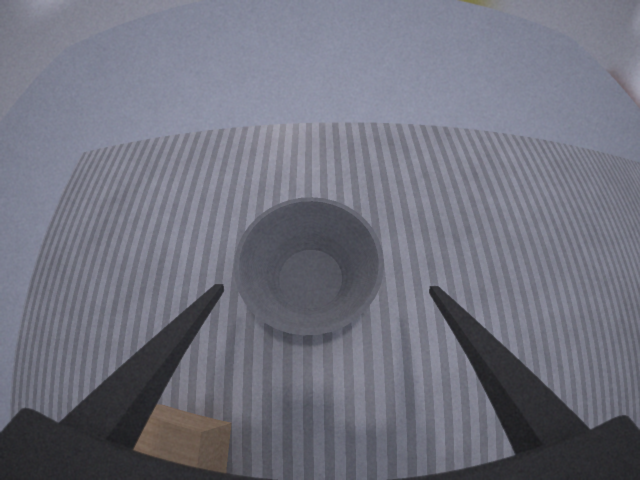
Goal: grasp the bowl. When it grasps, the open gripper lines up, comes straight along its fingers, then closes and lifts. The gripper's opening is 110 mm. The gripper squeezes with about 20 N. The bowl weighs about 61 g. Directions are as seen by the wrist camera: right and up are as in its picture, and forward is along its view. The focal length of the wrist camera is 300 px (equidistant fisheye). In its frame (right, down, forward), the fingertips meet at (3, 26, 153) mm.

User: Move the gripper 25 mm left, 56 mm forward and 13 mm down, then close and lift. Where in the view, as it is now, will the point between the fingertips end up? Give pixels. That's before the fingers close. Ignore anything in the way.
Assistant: (288, 294)

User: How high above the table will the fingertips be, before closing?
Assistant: 8 mm

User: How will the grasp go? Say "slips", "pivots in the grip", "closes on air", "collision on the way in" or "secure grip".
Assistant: slips
